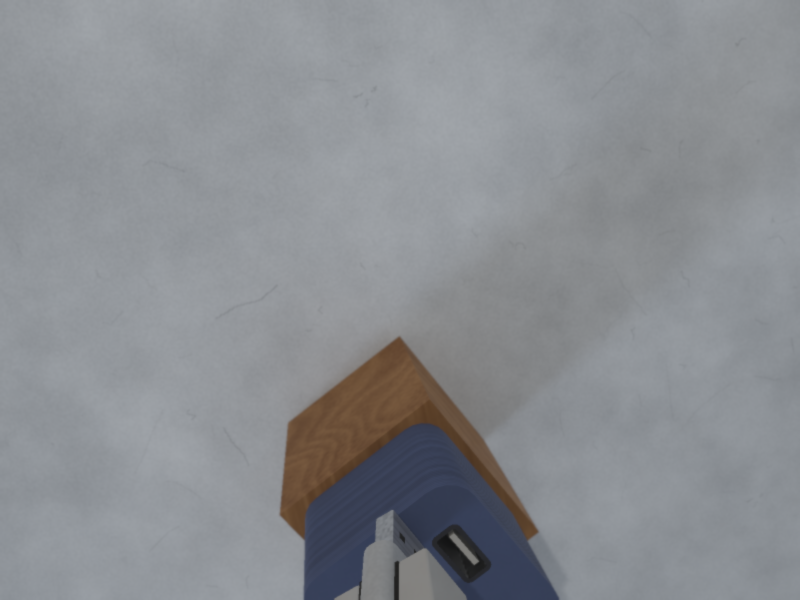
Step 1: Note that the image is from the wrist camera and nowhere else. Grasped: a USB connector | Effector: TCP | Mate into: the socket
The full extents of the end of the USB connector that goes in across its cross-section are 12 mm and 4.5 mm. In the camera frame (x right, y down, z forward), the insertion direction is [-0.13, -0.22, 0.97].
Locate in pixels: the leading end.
[400, 532]

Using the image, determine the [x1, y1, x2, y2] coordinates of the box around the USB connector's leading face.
[375, 508, 424, 556]

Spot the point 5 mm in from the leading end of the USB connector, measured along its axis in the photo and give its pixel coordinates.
[400, 549]

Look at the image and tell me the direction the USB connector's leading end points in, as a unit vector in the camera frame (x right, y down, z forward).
[0.00, -0.32, 0.95]

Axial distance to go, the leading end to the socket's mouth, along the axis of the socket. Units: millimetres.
1 mm

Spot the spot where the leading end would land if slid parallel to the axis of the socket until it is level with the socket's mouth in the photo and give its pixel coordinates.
[400, 531]

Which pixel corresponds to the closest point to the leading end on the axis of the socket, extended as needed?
[462, 555]

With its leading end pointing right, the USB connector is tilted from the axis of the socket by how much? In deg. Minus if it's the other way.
9

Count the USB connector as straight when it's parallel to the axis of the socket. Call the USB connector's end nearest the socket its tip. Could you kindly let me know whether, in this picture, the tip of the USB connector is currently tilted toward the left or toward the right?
The tip is tilted toward the right.

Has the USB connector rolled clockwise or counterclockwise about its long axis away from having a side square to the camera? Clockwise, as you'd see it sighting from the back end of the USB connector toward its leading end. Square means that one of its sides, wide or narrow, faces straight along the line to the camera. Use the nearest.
counterclockwise

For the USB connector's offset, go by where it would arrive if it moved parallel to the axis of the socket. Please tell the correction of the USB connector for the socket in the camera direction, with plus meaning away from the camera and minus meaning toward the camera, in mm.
+10 mm

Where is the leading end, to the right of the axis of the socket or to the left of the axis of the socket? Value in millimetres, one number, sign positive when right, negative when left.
-11

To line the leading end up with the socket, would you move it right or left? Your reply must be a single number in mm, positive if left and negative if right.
-11

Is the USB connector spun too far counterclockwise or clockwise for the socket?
Clockwise

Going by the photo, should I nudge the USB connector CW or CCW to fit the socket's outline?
Nudge it 2° CCW.
